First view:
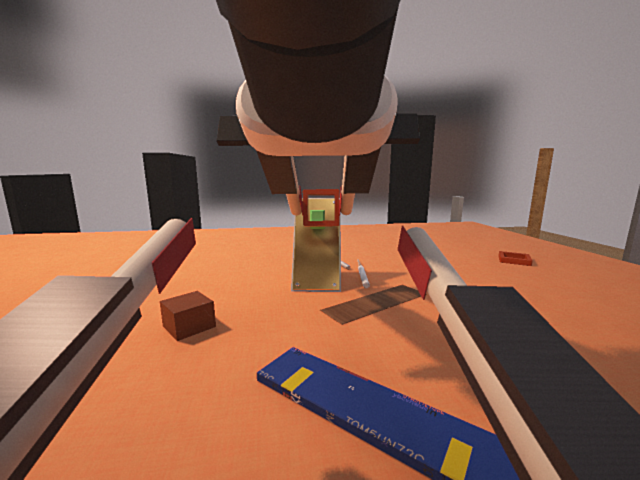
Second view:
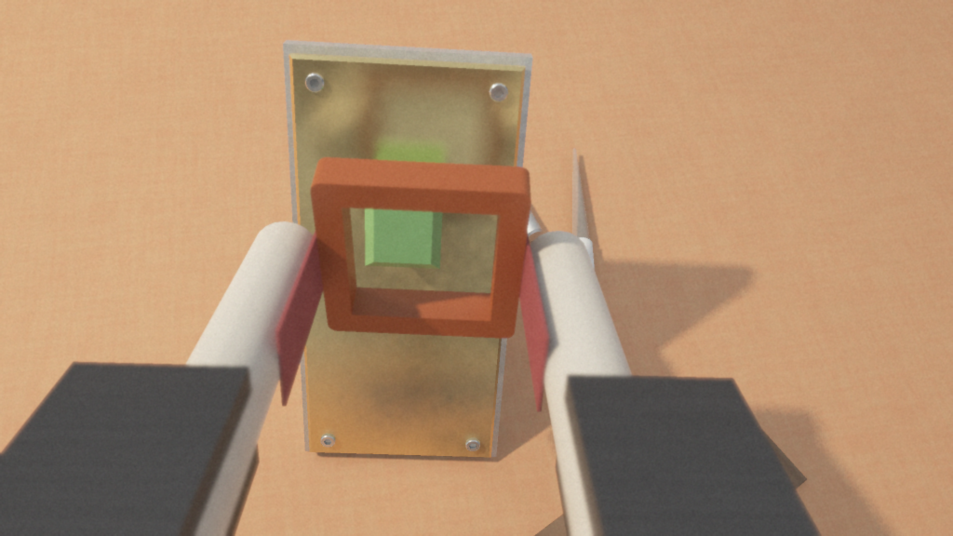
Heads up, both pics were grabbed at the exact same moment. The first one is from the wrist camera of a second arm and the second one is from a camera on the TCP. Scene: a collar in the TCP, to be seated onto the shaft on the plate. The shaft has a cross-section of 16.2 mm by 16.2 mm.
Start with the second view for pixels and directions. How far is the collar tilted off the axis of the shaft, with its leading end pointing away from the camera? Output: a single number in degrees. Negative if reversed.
-17
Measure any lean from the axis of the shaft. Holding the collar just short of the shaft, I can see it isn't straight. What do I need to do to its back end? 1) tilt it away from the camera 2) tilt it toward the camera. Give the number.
2
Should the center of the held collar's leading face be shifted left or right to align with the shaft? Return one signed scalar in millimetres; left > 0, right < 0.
4.3
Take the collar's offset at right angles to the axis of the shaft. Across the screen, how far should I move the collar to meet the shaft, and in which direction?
4.3 mm to the left
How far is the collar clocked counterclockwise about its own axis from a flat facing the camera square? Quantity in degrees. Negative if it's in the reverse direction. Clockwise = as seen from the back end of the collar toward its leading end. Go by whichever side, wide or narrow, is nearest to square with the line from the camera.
4
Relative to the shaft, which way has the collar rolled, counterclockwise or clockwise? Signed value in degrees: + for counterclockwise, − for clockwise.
1
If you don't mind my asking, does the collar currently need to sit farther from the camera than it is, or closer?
farther
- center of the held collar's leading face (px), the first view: (321,208)
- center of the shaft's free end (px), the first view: (317,216)
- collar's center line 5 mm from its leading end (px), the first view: (321,207)
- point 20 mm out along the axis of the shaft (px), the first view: (316,208)
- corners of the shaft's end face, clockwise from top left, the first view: (311,210), (322,210), (322,221), (311,221)
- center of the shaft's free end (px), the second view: (402,237)
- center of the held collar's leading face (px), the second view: (423,240)
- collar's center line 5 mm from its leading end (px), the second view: (422,257)
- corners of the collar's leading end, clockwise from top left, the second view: (316,155), (530,166), (513,310), (334,302)
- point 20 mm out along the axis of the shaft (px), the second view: (396,282)
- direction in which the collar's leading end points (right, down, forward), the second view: [0.01, -0.69, 0.72]
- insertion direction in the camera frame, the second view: [-0.03, -0.45, 0.89]
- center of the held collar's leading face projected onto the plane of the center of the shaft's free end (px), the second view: (425,219)
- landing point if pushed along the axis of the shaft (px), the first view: (321,212)
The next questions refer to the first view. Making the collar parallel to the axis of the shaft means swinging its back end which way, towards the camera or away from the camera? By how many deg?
17° away
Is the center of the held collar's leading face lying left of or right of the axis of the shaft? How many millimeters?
5.0 mm right
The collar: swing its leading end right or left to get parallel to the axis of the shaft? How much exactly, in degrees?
2° left
